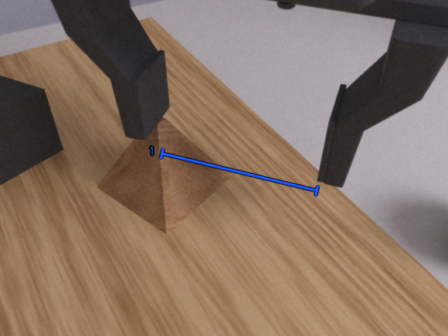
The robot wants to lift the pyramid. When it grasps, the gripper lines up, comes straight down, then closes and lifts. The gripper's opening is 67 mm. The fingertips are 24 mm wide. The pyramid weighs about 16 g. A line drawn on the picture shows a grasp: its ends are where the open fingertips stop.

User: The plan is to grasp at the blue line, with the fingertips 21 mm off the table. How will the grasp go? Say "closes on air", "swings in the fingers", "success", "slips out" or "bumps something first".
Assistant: bumps something first
